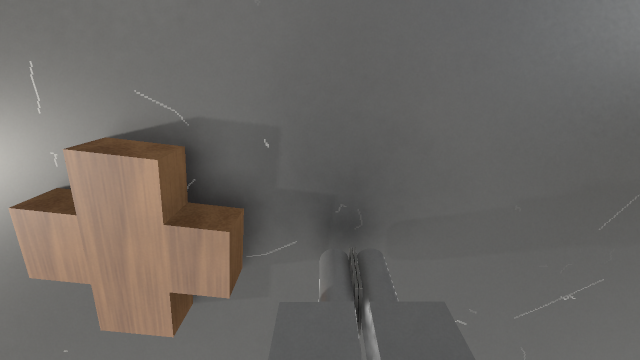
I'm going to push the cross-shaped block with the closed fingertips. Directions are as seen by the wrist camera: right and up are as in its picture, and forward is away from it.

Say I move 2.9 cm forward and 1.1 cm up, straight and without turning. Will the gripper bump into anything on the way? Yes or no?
Yes

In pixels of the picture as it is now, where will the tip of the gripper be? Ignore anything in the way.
[345, 228]

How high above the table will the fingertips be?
-1.8 cm
